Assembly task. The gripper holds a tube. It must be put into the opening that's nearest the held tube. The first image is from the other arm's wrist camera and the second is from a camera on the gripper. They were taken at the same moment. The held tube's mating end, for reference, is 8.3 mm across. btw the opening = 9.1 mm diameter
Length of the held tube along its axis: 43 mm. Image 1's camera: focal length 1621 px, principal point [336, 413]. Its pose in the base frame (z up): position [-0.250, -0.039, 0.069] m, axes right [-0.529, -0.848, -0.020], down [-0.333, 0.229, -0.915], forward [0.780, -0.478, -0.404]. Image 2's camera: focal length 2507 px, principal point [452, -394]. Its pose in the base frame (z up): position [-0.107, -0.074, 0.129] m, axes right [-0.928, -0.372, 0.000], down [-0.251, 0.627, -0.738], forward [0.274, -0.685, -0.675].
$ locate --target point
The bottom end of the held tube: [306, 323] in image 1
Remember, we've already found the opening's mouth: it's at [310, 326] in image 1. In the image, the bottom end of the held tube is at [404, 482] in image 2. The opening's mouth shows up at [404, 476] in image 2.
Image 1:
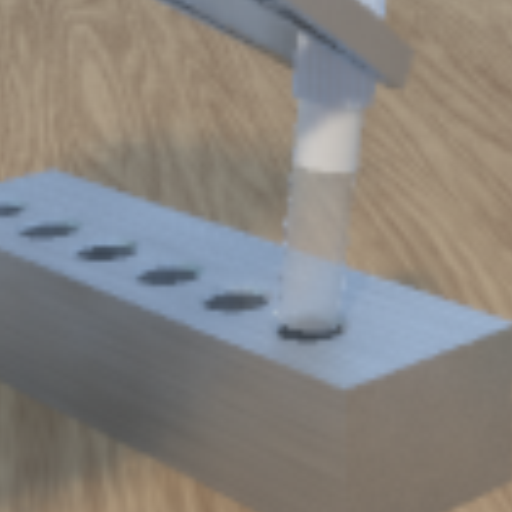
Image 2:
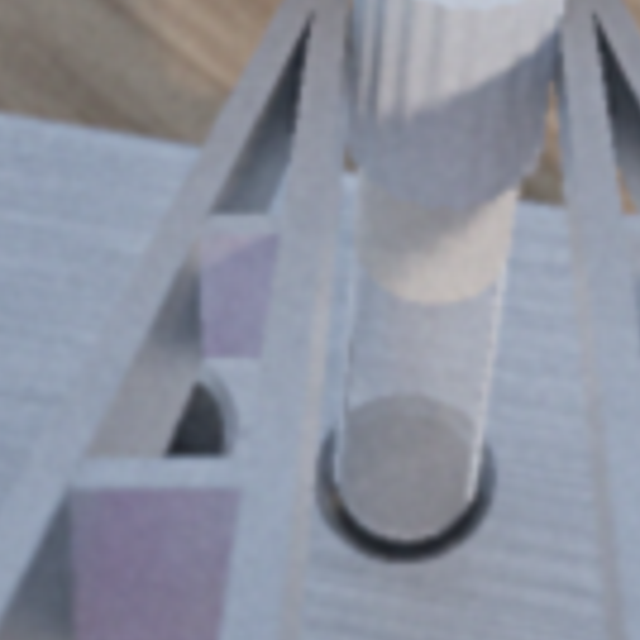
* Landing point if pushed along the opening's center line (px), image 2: [404, 488]

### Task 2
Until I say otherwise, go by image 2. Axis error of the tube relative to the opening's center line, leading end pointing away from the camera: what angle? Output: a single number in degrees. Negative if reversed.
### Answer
-7
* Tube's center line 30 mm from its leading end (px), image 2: [444, 125]

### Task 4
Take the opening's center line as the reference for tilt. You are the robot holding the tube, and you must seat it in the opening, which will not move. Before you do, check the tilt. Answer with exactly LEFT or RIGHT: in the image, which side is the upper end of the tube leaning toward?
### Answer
RIGHT

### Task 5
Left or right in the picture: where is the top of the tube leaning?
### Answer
Right
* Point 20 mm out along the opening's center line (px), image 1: [306, 178]
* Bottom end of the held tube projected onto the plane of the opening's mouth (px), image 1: [306, 328]
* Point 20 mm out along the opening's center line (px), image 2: [399, 287]

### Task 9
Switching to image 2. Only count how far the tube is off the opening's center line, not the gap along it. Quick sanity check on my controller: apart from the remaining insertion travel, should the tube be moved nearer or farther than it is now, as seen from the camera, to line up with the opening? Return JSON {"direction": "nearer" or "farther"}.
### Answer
{"direction": "farther"}

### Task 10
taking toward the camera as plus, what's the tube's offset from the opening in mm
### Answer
+0.7 mm
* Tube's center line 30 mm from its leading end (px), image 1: [332, 95]

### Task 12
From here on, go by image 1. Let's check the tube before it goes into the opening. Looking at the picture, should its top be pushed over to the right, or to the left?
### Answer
Left

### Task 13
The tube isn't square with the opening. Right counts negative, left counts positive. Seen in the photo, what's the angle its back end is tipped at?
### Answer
-8°

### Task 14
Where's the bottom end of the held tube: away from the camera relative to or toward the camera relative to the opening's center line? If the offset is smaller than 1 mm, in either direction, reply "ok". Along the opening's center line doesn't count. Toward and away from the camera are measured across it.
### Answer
ok
